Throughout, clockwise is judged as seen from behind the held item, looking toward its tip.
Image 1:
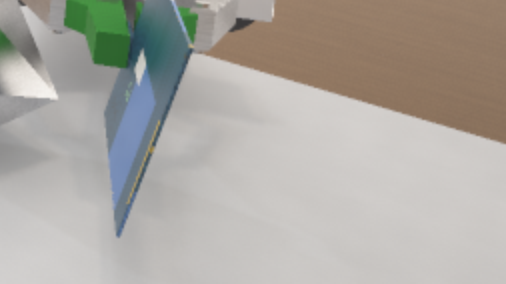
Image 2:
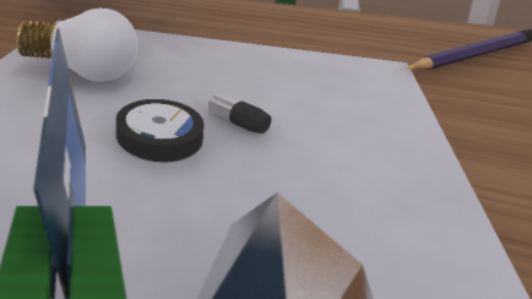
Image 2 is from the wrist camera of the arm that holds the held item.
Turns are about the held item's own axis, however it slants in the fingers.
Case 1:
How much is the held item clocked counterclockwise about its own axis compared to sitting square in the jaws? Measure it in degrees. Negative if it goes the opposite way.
+11
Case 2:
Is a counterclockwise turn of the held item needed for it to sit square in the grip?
No
